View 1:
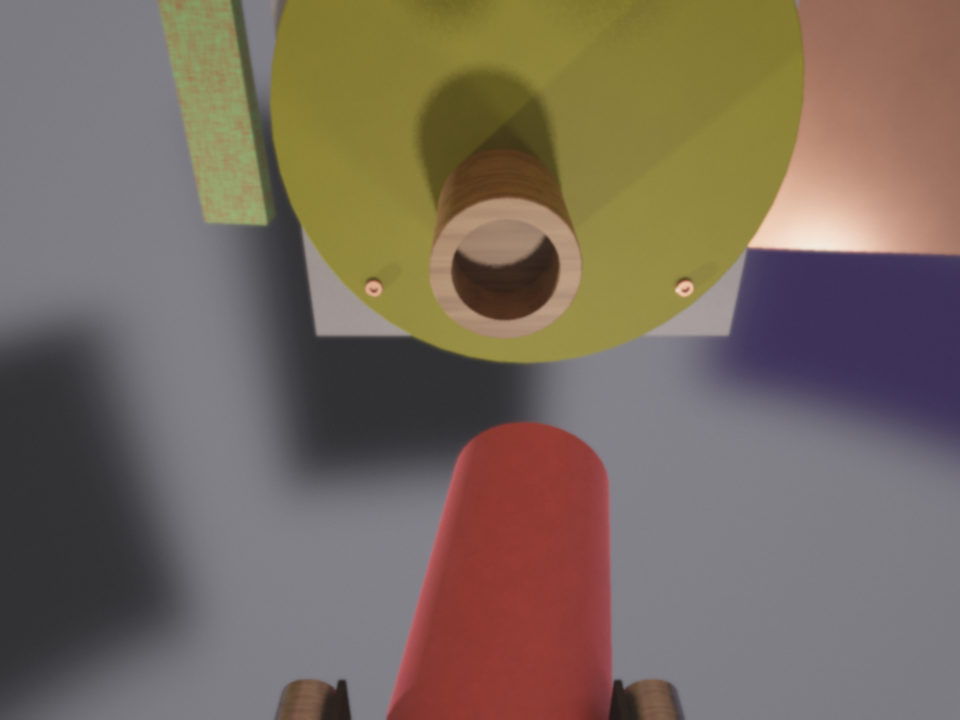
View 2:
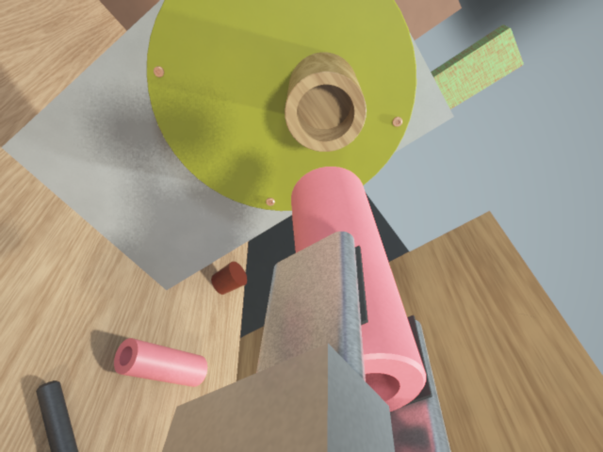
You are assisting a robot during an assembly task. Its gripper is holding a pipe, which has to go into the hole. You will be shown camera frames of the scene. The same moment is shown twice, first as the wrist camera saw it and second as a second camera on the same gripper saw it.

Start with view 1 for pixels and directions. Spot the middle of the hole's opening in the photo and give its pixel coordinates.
(505, 272)
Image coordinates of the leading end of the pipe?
(530, 485)
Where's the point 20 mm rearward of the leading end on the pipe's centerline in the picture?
(517, 586)
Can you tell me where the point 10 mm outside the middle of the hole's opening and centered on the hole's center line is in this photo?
(507, 288)
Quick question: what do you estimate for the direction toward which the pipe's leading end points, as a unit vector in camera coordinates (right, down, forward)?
[0.15, -0.51, 0.85]
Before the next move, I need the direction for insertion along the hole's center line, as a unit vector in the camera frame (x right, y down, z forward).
[0.00, -0.51, 0.86]
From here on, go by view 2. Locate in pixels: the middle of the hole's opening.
(325, 114)
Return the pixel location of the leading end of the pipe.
(327, 198)
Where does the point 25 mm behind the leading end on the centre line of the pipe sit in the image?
(338, 250)
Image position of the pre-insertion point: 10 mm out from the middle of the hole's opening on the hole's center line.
(326, 120)
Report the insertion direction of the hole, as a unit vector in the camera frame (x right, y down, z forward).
[0.02, -0.54, 0.84]
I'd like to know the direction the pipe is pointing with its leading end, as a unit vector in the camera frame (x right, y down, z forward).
[-0.07, -0.63, 0.77]
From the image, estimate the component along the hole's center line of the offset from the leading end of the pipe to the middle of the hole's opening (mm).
86.0
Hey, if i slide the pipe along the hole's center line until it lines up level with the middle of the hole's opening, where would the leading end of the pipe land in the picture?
(321, 114)
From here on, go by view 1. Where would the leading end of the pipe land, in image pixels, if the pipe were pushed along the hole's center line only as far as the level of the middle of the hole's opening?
(509, 265)
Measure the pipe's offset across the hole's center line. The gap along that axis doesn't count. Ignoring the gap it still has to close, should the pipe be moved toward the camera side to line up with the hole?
No
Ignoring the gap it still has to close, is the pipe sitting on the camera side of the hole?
Yes
